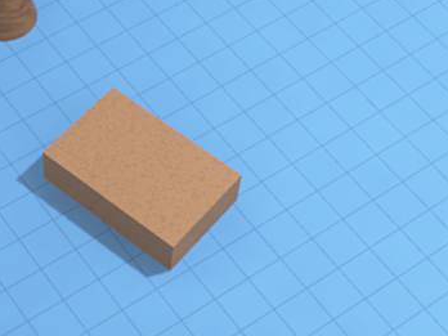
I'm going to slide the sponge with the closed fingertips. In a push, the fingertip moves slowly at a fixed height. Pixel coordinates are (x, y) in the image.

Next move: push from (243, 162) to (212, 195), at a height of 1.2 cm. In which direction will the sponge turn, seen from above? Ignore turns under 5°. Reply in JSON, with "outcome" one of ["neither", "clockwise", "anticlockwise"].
{"outcome": "clockwise"}
